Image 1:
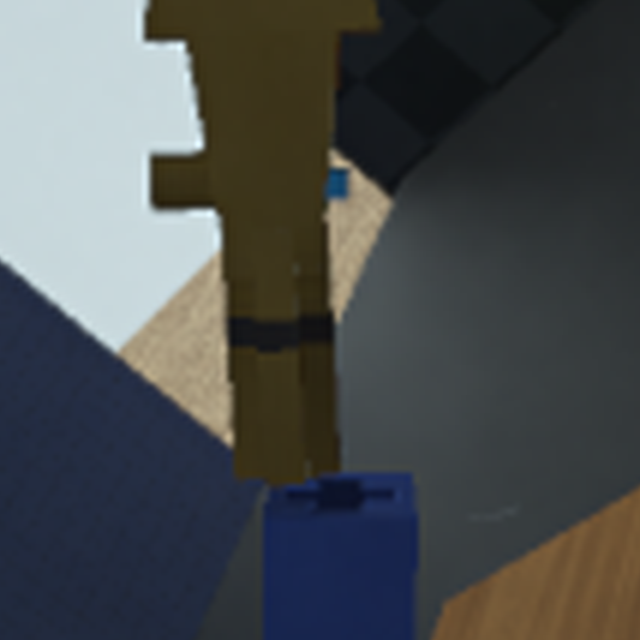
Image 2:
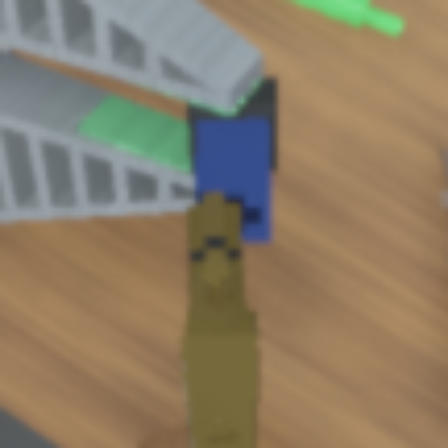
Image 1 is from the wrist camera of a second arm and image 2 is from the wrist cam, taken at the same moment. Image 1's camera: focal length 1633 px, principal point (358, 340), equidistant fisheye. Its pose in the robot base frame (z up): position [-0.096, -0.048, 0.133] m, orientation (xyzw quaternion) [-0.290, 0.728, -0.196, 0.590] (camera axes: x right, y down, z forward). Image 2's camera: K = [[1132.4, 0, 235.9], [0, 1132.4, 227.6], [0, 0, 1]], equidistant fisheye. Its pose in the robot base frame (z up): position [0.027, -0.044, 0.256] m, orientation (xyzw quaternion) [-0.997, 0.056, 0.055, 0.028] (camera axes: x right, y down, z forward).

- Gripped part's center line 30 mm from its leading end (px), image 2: (221, 385)
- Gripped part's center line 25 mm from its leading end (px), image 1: (268, 94)
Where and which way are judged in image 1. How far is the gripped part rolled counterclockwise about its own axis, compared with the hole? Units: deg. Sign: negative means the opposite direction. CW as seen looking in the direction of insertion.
-0.6
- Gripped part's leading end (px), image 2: (213, 210)
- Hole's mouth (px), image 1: (340, 493)
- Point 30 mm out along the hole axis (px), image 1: (339, 49)
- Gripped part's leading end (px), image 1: (288, 473)
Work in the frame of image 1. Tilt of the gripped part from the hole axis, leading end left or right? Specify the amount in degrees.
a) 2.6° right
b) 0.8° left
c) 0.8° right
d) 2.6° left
a
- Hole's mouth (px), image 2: (233, 216)
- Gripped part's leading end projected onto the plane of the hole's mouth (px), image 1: (288, 505)
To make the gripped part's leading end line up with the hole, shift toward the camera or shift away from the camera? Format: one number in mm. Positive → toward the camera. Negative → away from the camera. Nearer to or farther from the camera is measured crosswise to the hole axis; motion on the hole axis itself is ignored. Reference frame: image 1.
-2.6
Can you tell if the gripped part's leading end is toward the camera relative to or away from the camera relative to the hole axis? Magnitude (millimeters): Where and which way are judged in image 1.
Toward, 2.6 mm
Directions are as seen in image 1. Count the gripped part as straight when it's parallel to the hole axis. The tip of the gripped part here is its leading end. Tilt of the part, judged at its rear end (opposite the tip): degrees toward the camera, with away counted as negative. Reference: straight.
-2.3°
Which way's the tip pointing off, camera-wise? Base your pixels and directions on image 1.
Toward the camera.
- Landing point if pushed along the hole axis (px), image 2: (213, 199)
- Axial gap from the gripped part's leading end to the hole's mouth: 2.2 mm
